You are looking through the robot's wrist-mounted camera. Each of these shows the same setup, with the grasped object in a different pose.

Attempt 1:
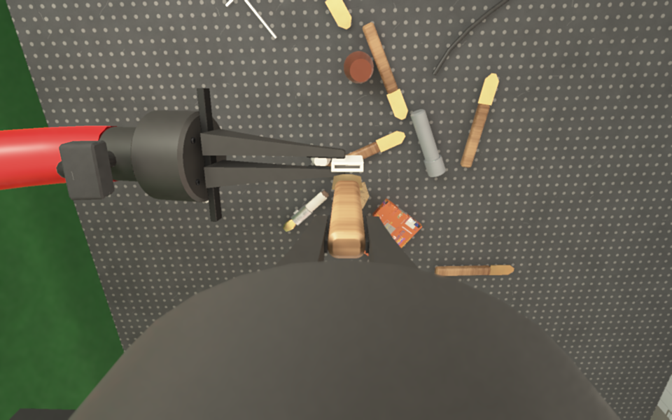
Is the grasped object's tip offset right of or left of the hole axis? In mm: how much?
0.0 mm

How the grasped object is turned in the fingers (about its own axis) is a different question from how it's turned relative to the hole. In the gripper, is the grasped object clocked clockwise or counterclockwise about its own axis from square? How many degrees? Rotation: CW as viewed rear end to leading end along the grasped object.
0.0°

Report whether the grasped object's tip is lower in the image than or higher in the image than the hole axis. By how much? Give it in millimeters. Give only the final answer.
0.0 mm

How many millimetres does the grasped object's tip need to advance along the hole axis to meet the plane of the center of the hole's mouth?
Can't tell exactly when looking along the axis: roughly 7 to 37 mm. A side view would help.

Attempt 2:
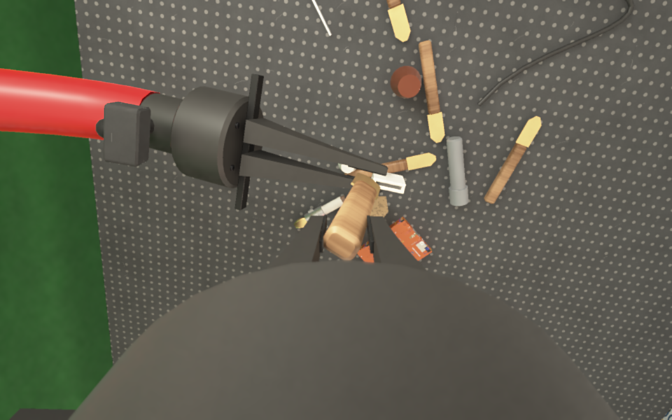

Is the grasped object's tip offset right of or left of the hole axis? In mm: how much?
left, 14.0 mm

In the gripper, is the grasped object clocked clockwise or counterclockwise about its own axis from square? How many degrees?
clockwise, 30.7°

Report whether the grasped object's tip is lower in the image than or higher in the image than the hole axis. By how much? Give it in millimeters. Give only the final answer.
higher, 9.5 mm

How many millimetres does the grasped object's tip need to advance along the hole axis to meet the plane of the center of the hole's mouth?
Can't tell exactly when looking along the axis: roughly 0 to 28 mm. A side view would help.

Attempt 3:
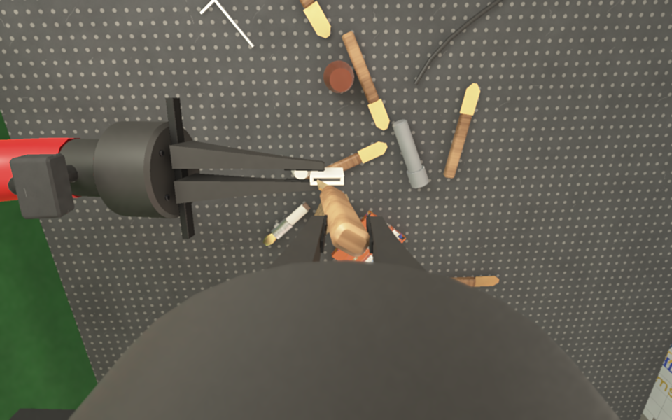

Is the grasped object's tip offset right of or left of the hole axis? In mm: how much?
right, 0.5 mm

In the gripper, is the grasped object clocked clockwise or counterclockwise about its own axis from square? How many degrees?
clockwise, 30.9°

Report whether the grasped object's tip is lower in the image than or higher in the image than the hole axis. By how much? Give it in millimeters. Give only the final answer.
lower, 1.7 mm

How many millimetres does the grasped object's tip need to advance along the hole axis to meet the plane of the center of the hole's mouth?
Can't tell exactly when looking along the axis: roughly 0 to 19 mm. A side view would help.

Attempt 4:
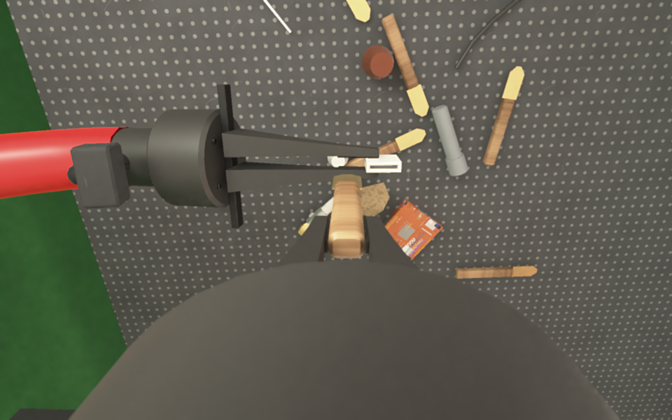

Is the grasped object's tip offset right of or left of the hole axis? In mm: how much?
left, 25.5 mm

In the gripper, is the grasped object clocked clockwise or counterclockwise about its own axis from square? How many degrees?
0.0°

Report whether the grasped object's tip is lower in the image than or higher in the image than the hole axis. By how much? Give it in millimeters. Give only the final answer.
lower, 4.6 mm

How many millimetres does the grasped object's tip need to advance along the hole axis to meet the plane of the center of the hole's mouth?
Can't tell exactly when looking along the axis: roughly 0 to 14 mm. A side view would help.

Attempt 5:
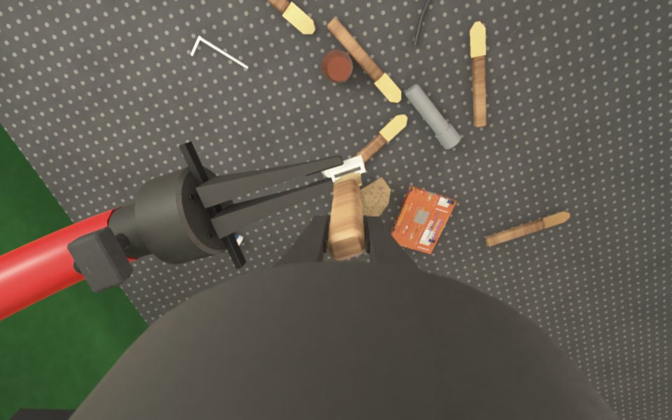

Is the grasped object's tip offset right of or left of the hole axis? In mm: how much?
left, 0.3 mm

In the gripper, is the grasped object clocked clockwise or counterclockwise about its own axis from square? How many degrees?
counterclockwise, 19.2°

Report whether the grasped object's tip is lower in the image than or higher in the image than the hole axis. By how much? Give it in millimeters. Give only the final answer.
lower, 0.2 mm

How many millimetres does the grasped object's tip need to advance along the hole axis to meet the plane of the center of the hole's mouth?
Can't tell exactly when looking along the axis: roughly 0 to 16 mm. A side view would help.

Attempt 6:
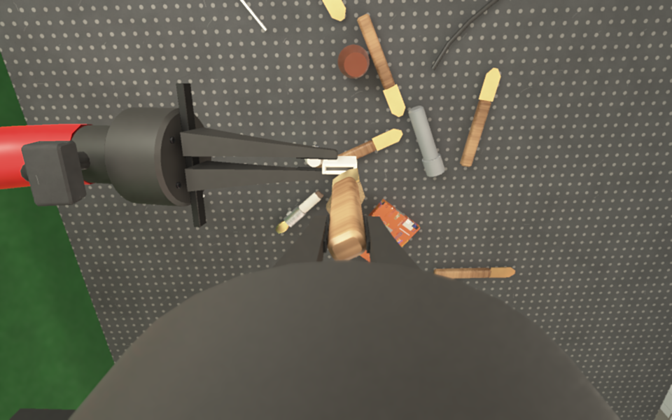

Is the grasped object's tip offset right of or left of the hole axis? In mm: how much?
right, 3.8 mm

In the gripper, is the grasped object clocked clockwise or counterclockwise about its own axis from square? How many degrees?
counterclockwise, 27.2°

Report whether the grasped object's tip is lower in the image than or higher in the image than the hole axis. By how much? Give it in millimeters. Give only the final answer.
lower, 1.5 mm

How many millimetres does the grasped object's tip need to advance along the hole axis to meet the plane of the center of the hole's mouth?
Can't tell exactly when looking along the axis: roughly 0 to 13 mm. A side view would help.

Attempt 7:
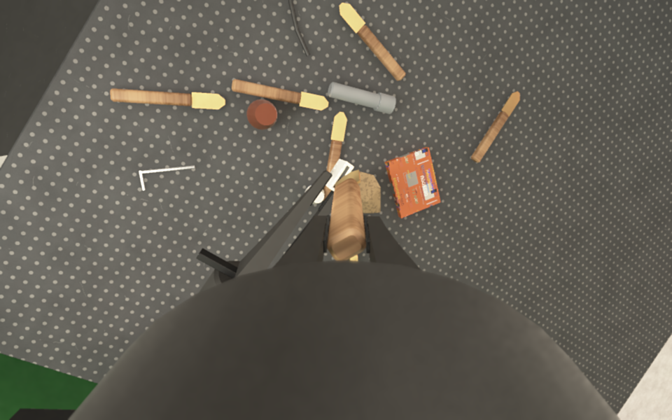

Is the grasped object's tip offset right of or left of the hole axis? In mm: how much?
left, 0.7 mm

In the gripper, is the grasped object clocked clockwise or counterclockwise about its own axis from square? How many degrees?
counterclockwise, 31.6°

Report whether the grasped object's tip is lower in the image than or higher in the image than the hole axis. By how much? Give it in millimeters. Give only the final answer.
higher, 4.7 mm

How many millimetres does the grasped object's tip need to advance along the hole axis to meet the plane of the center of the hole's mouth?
Can't tell exactly when looking along the axis: roughly 6 to 36 mm. A side view would help.

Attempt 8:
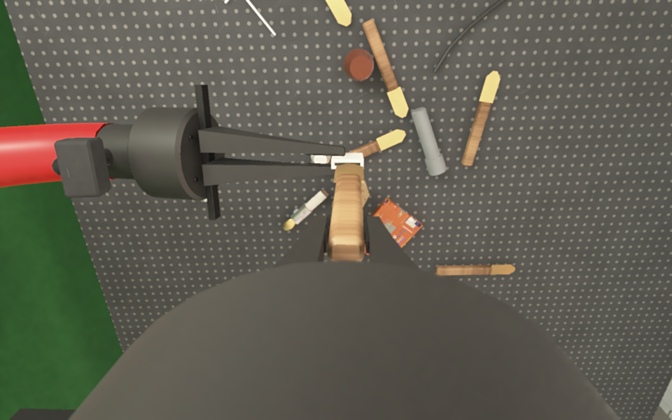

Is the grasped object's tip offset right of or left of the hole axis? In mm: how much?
right, 1.5 mm

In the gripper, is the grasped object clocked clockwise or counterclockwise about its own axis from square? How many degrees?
0.0°

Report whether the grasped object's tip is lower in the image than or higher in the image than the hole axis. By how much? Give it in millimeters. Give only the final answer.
higher, 4.7 mm

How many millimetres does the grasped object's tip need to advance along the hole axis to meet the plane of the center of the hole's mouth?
Can't tell exactly when looking along the axis: roughly 4 to 34 mm. A side view would help.
